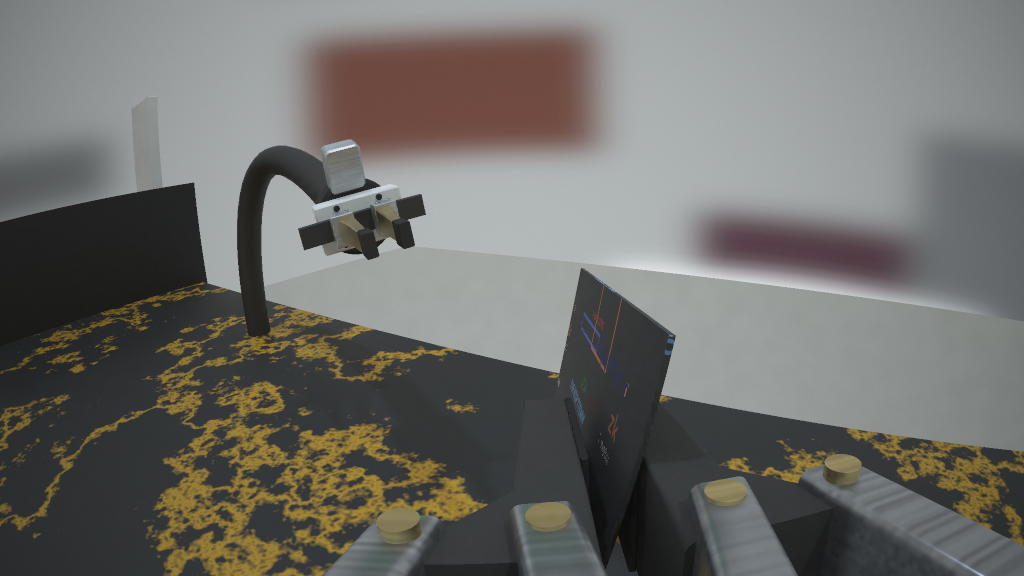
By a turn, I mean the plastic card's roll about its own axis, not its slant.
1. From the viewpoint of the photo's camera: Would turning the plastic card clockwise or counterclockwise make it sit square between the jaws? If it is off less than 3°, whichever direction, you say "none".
Counterclockwise
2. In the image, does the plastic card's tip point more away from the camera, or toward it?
Away
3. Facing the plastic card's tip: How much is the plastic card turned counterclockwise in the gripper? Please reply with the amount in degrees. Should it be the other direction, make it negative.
+15
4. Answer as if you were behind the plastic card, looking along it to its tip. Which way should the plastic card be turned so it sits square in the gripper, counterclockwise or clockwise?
Counterclockwise
